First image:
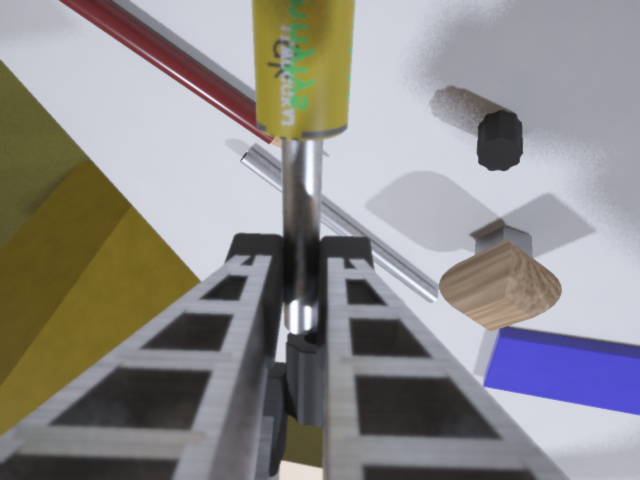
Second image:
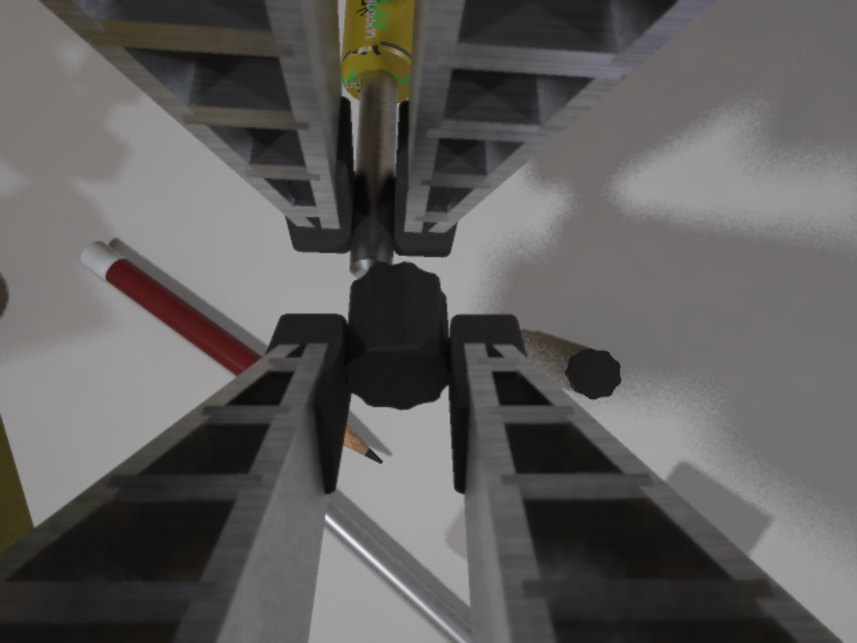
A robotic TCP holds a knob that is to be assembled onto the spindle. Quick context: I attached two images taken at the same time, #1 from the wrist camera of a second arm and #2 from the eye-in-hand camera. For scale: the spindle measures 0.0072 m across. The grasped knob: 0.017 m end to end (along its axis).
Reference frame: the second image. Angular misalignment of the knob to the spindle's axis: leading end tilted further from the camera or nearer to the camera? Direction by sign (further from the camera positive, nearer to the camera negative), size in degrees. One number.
18.4
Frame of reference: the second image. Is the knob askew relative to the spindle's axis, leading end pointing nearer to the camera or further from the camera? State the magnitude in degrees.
further, 18.4°
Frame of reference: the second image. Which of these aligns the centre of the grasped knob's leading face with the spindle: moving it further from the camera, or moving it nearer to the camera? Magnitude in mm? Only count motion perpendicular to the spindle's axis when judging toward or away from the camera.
nearer, 0.2 mm
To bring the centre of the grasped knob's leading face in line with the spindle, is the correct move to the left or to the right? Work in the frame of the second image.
left
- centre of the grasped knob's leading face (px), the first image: (320, 337)
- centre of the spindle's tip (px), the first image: (300, 326)
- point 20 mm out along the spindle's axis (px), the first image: (300, 390)
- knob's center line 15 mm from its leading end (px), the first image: (319, 399)
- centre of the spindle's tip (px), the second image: (370, 276)
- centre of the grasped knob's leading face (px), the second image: (397, 296)
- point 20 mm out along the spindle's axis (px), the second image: (365, 394)
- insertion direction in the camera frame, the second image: [0.00, -0.91, 0.41]
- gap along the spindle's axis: 3.4 mm
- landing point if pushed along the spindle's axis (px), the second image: (398, 277)
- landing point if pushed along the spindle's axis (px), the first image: (321, 326)
